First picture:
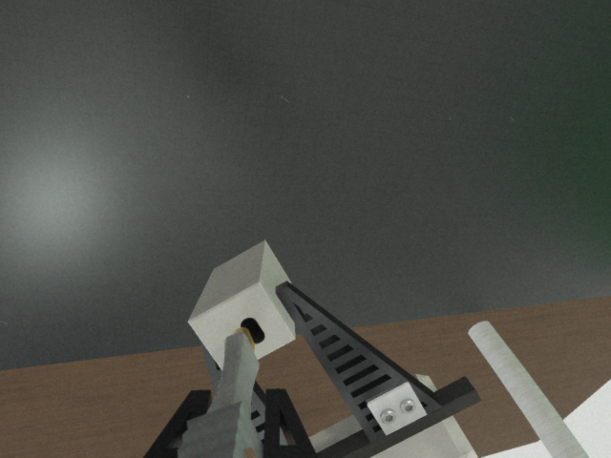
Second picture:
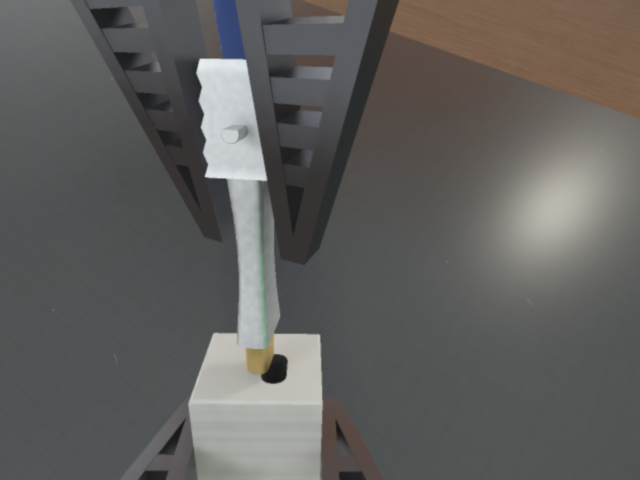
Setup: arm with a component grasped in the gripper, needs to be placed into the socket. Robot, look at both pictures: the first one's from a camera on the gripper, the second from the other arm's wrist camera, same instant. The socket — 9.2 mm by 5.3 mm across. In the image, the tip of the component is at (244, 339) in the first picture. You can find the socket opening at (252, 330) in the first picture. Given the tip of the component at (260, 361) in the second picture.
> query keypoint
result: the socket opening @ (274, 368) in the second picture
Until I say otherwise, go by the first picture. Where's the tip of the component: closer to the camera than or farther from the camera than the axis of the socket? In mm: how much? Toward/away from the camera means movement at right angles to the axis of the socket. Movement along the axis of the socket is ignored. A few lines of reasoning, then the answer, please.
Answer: The first picture: tip at (244, 339), socket at (252, 330)
The second picture: tip at (260, 361), socket at (274, 368)
Let g be the gap along the axis, d the offset away from the first picture's camera, and s the offset to the right in the first picture
s ≈ -2.0 mm
In the first picture it looks 2.7 mm out along the axis: 0.47 g + 0.89 d + 0.01 s = 2.7
In the second picture it looks 1.6 mm out along the axis: 0.77 g - 0.46 d - 0.45 s = 1.6
Solving: g = 2.1 mm, d = 2.0 mm
Answer: Farther, 2.0 mm
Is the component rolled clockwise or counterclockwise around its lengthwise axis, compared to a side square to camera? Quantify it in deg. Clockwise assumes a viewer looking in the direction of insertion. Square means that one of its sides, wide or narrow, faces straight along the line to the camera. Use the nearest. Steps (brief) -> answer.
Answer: Across its tip, its midline runs from (238, 341) to (251, 336)
Square to the camera, that would run from (237, 338) to (251, 340)
So it's rolled about 32° counterclockwise
Answer: Counterclockwise, 32°
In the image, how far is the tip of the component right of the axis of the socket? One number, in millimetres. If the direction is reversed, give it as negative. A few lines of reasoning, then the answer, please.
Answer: Tip at (244, 339), socket at (252, 330)
Gap along the axis ≈ 2.0 mm
Pushed straight in, it lands at (245, 335)
Its miss has a component of 6.6 px left
Scale that way ≈ 3.29 px/mm
Offset = 6.6 / 3.29 = 2.0 mm
Answer: -2.0
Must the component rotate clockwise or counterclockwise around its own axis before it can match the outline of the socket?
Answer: Counterclockwise
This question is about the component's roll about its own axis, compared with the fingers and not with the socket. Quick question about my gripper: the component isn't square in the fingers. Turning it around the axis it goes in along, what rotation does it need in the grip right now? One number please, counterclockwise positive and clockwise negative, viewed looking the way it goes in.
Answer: -22°
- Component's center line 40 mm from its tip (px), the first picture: (227, 437)
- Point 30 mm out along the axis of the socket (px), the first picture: (244, 392)
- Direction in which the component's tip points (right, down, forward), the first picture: [-0.05, -0.22, 0.97]
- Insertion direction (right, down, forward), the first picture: [-0.05, -0.22, 0.97]
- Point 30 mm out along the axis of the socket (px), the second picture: (272, 235)
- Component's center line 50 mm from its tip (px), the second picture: (251, 107)
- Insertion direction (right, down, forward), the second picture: [-0.02, 0.92, 0.38]
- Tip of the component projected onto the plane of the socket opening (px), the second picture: (261, 369)
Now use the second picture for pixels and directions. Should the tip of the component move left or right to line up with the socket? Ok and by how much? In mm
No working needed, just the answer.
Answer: Right, 2.8 mm
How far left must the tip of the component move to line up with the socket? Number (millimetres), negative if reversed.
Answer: -2.8
